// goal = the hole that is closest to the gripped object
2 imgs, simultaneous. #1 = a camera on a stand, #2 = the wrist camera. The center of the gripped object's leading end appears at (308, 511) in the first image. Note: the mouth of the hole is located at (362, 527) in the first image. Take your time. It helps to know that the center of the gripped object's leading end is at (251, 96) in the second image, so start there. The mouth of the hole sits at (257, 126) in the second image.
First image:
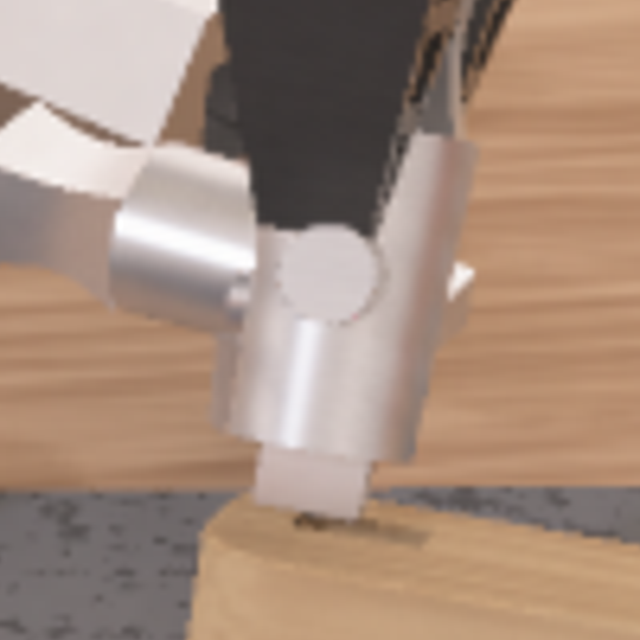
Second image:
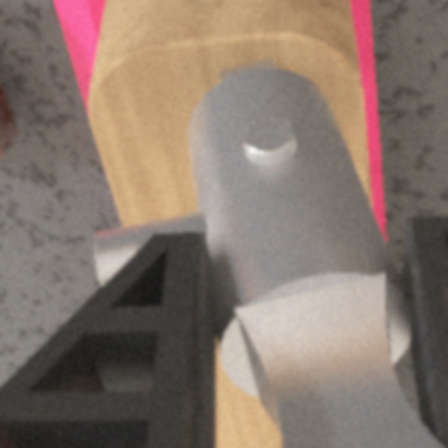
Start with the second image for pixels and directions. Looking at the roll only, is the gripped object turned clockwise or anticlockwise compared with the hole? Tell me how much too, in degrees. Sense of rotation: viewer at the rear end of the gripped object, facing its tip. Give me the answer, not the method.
Anticlockwise, 1°
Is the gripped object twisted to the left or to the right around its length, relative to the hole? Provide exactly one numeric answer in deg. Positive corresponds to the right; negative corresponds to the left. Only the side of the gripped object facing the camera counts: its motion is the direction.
-1
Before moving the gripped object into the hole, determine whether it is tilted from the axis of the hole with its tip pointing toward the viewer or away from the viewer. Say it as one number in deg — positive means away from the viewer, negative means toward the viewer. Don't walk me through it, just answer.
1
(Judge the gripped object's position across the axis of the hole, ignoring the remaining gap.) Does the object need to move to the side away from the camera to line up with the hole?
Yes
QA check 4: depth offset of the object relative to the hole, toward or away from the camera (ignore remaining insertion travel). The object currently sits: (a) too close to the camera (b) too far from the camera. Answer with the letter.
a
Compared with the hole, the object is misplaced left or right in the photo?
Left
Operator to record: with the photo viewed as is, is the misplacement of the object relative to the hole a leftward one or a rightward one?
Leftward
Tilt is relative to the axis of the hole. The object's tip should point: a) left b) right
b
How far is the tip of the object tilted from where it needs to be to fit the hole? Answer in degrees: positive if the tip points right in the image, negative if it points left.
-9°
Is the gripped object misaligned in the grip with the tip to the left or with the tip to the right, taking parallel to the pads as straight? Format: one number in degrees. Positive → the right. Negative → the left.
-9
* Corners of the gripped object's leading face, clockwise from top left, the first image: (254, 503), (262, 501), (361, 518), (354, 521)
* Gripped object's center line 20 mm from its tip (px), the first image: (347, 293)
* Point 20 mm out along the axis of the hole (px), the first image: (396, 312)
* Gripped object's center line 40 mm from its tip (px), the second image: (331, 387)
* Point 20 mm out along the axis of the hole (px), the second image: (260, 256)
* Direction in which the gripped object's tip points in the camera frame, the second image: [-0.22, -0.58, 0.78]
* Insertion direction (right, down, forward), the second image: [-0.06, -0.61, 0.79]
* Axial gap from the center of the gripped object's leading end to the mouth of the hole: 0.7 mm
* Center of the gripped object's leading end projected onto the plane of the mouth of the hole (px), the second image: (251, 93)
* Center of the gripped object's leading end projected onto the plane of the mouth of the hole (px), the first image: (307, 518)
